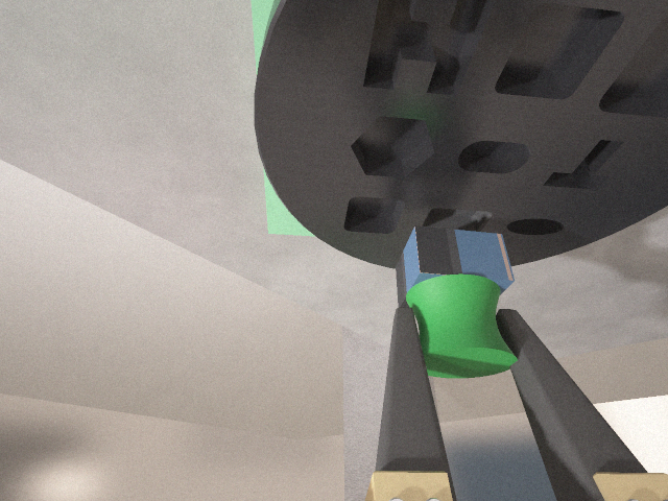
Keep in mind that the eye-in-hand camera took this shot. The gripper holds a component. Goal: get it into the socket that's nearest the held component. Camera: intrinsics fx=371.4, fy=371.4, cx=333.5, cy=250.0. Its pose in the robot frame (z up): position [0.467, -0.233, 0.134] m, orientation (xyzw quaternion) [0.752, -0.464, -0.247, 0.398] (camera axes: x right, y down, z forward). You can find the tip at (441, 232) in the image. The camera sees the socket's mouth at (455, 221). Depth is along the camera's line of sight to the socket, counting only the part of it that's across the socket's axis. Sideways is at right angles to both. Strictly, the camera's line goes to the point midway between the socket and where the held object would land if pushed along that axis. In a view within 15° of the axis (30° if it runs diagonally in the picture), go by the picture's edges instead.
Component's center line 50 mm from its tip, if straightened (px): (465, 349)

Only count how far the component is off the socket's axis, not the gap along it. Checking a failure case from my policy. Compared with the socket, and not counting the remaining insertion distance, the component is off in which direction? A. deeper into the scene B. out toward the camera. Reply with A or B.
B
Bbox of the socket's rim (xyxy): [422, 209, 491, 233]

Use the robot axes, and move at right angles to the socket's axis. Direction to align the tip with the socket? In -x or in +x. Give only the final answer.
+x

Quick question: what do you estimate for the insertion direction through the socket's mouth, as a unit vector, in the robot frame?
[0.00, 0.00, -1.00]

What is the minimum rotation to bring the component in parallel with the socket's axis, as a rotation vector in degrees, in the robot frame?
[2, 1, 0]

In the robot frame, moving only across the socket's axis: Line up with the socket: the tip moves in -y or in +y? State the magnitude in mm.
-y, 8.7 mm
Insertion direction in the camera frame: [0.00, -0.83, 0.56]
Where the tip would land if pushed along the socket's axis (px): (438, 217)

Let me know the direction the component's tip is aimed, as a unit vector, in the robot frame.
[0.01, -0.04, -1.00]
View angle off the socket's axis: 54 degrees
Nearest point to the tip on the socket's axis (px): (459, 237)

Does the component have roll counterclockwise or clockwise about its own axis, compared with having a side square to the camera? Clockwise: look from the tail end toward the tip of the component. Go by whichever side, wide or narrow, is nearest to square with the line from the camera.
Clockwise
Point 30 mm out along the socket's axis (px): (469, 282)

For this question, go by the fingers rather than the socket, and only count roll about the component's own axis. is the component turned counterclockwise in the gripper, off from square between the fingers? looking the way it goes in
no
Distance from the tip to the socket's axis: 8.7 mm
